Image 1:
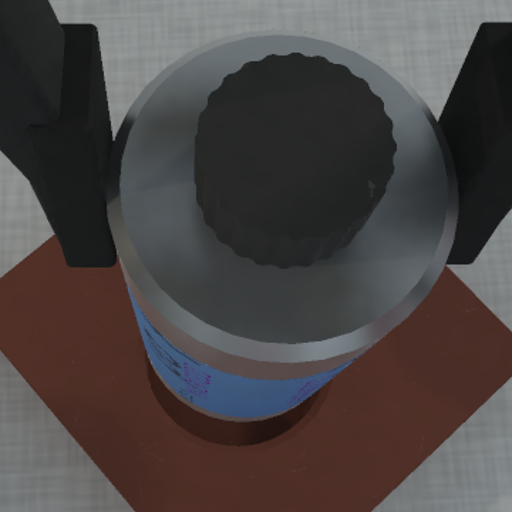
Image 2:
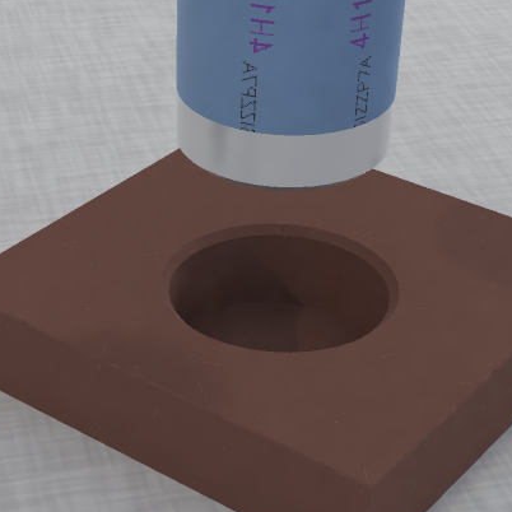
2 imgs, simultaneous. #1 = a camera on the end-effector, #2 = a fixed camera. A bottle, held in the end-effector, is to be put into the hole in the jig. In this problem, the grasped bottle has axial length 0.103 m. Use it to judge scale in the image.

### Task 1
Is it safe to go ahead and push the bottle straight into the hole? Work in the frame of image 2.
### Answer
Yes. It's lined up and straight, so guide it straight in.
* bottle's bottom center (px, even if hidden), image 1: (240, 323)
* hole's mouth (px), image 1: (236, 352)
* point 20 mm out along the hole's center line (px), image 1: (240, 339)
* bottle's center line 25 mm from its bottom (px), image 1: (248, 299)
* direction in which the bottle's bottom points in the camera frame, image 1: [-0.01, 0.24, 0.97]
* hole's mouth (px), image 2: (279, 283)
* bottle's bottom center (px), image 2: (282, 144)
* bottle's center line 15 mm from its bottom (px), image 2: (285, 79)
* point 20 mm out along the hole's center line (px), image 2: (283, 207)
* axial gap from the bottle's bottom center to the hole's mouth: 35.1 mm
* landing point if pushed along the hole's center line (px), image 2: (274, 281)
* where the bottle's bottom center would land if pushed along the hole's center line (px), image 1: (233, 348)
